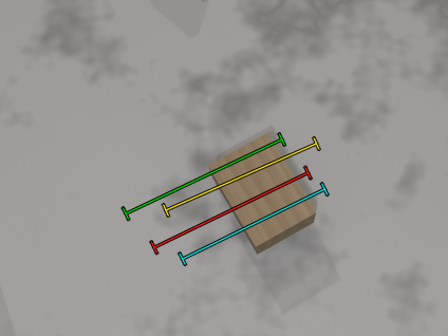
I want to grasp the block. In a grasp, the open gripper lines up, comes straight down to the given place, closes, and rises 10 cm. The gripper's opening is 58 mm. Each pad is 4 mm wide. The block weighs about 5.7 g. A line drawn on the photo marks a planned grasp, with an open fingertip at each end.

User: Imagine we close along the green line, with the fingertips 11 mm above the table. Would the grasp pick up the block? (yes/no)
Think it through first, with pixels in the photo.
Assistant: Open fingertips: (125, 213) and (281, 139)
Way in: clear.
The fingers overlap it by 2 mm from their tips.
They meet a corner or a slope.
That's too steep for friction to hold.
Answer: no
